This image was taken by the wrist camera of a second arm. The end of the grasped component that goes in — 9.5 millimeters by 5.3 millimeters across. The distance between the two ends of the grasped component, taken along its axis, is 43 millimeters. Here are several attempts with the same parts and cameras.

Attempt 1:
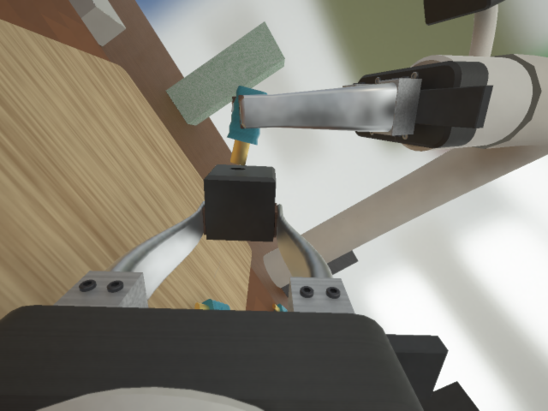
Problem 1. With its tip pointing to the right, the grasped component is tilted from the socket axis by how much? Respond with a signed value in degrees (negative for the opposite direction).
-12
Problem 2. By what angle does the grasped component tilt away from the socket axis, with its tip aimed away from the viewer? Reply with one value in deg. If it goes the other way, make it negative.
-5
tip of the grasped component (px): (237, 163)
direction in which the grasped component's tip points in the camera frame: [-0.24, 0.94, 0.23]

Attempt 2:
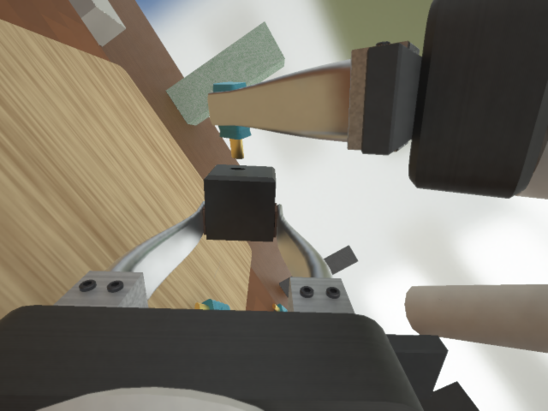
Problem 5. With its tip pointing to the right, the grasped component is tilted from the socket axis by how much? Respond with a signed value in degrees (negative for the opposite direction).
6
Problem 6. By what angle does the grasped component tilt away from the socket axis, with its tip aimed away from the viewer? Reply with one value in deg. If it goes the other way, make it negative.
8
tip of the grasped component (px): (238, 157)
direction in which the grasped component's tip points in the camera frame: [0.05, 0.87, 0.49]
